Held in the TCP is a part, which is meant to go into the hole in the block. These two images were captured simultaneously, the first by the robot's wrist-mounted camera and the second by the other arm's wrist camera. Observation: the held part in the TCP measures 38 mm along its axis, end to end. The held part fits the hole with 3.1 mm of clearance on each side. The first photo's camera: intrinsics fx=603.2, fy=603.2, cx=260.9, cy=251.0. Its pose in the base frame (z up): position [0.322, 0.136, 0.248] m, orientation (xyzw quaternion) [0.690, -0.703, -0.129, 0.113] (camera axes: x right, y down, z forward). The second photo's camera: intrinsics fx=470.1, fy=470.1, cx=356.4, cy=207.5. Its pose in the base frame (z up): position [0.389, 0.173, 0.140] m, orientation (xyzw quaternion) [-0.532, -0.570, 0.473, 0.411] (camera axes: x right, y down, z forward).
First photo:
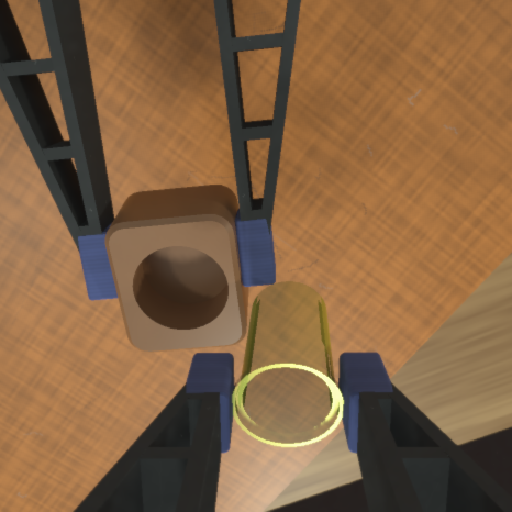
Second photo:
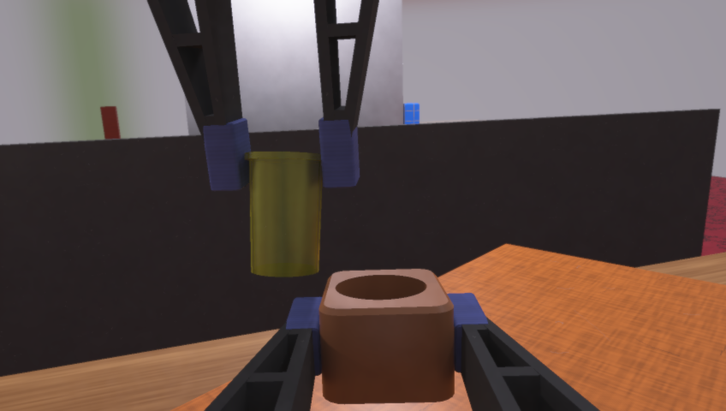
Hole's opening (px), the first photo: (180, 289)
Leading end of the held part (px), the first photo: (289, 312)
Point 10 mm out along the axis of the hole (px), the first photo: (176, 307)
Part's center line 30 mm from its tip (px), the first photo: (287, 383)
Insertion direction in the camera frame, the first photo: [0.01, -0.44, 0.90]
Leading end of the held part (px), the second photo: (285, 270)
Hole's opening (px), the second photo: (380, 286)
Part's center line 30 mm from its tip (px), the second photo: (286, 179)
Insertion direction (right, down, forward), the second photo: [0.03, 0.99, 0.11]
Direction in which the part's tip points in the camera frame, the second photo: [-0.02, 1.00, 0.04]
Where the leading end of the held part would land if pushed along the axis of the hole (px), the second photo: (285, 281)
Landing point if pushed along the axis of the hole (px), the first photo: (288, 306)
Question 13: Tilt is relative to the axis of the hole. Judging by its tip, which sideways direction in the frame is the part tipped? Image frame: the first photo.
Right
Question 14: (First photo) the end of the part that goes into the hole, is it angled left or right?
right
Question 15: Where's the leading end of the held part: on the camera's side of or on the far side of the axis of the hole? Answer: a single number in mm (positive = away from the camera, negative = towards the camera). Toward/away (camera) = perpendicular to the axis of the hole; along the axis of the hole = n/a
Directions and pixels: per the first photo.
3
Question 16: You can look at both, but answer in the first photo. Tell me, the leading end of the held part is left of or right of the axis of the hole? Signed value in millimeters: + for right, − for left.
32
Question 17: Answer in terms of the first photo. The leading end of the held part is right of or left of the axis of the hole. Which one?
Right
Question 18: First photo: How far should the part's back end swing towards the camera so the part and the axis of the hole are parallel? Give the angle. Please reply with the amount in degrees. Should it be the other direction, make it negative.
4
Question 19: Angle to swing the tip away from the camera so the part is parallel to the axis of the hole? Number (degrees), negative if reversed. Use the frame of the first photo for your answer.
4
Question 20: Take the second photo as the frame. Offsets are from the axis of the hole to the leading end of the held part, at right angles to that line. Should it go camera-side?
Yes.
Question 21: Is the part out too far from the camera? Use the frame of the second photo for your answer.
Yes
